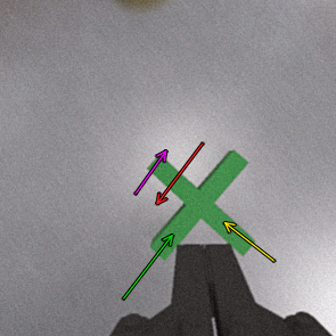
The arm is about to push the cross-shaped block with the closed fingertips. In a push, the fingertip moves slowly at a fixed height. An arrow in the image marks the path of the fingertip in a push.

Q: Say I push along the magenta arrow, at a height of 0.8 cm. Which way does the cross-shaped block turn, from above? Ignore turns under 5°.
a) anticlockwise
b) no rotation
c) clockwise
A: c
